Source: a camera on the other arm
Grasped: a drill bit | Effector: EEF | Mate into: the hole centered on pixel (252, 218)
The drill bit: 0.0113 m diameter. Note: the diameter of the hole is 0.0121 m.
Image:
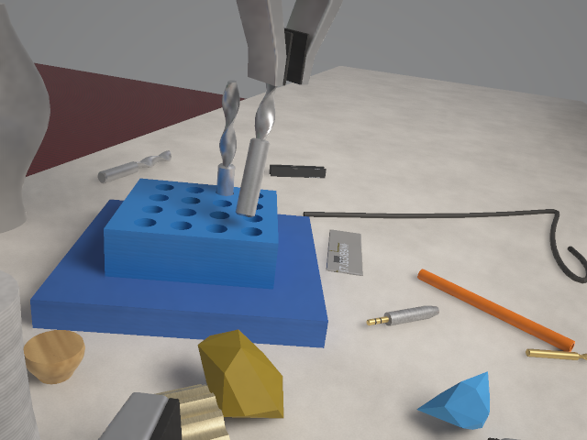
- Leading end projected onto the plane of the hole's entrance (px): (243, 228)
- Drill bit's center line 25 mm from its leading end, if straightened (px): (248, 174)
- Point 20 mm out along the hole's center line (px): (255, 186)
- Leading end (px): (244, 215)
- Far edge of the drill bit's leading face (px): (244, 215)
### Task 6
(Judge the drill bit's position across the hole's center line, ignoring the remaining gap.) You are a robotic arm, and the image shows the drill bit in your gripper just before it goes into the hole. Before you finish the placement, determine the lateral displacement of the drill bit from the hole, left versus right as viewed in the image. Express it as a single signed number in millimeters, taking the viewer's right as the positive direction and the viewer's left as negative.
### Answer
-4.8 mm
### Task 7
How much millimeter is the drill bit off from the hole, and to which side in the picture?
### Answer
4.8 mm to the left
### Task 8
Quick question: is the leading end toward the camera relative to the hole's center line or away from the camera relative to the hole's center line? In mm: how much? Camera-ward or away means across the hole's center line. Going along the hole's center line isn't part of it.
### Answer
15.9 mm toward
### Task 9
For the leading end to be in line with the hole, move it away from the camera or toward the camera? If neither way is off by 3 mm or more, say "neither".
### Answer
Away
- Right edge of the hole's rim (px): (262, 219)
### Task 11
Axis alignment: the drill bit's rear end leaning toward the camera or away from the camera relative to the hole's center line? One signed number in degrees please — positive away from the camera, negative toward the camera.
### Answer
18
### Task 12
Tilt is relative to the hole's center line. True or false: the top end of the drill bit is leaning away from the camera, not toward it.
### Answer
True
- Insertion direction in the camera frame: [-0.11, 0.92, 0.38]
